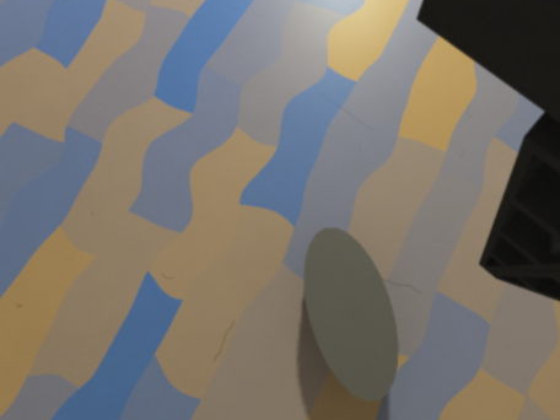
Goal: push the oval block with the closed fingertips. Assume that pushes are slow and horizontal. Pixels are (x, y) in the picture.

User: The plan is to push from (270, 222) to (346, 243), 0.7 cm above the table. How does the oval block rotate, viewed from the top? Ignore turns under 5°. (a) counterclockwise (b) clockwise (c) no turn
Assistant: b
